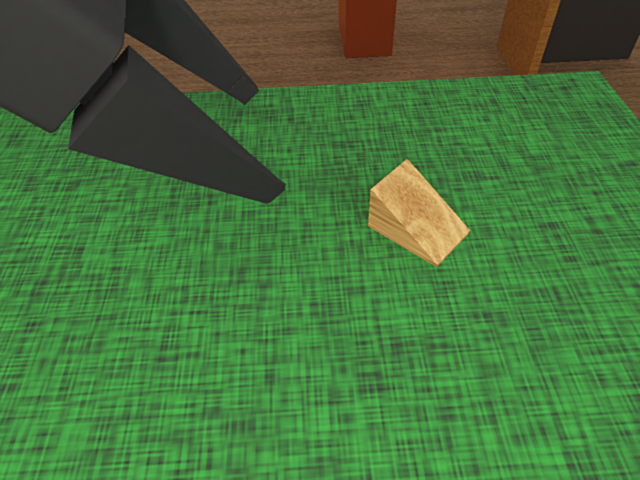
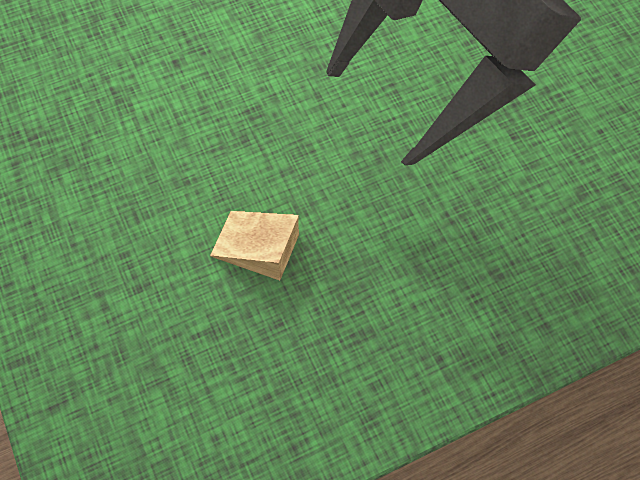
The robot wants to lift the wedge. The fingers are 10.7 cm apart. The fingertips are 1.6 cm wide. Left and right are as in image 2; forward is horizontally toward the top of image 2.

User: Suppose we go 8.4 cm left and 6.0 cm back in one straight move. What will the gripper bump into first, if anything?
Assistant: Nothing
